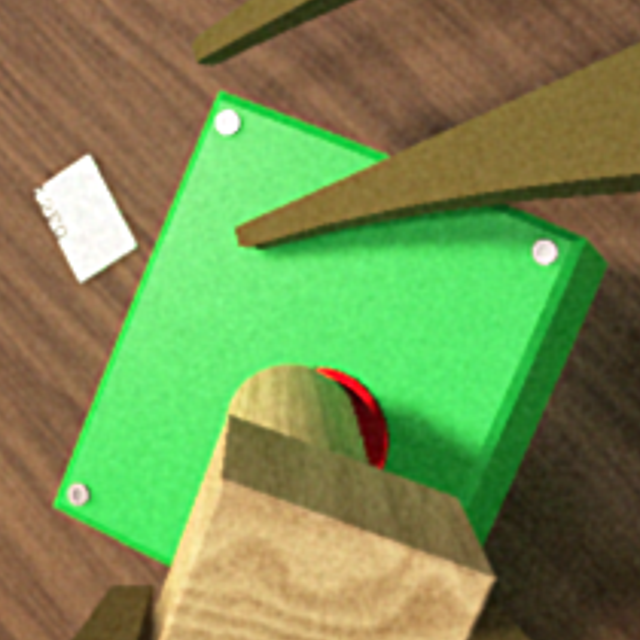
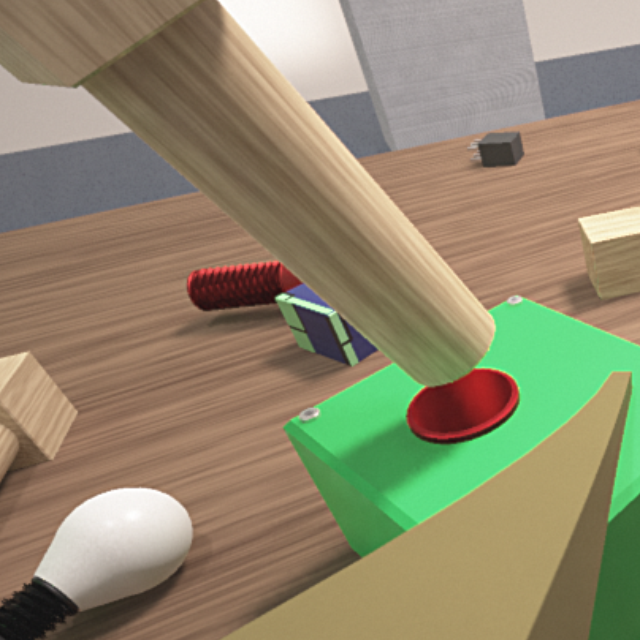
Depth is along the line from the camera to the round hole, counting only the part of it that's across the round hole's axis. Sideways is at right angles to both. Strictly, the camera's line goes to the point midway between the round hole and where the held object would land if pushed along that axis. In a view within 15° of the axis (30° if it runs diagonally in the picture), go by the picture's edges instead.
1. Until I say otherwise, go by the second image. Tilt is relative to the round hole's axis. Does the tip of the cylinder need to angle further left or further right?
Further left

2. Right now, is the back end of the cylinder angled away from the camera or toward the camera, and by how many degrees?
Toward the camera, 7 degrees

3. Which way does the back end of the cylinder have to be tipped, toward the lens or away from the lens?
Away from the lens

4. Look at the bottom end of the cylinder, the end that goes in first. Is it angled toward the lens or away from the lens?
away

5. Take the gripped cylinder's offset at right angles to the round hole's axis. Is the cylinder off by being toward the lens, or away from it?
Toward the lens, 2.0 mm.

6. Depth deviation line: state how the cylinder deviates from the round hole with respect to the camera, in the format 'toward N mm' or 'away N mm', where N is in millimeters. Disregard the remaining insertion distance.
toward 2.0 mm

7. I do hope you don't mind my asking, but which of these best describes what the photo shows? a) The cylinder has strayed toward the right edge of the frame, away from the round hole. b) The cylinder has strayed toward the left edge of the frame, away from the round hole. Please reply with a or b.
a

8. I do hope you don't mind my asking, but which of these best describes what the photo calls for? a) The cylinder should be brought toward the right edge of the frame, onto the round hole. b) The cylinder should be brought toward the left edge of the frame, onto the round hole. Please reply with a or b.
b
